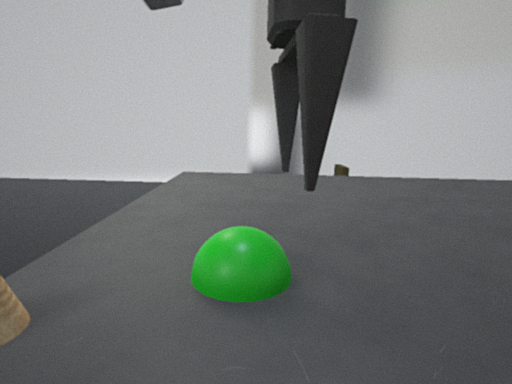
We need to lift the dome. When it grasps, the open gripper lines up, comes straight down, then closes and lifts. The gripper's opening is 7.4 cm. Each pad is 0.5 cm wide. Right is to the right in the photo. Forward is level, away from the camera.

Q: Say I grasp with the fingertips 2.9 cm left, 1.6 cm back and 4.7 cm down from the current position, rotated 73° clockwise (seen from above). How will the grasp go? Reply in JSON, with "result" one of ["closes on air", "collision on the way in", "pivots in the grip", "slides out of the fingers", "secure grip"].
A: {"result": "slides out of the fingers"}

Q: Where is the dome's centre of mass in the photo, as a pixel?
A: (241, 258)
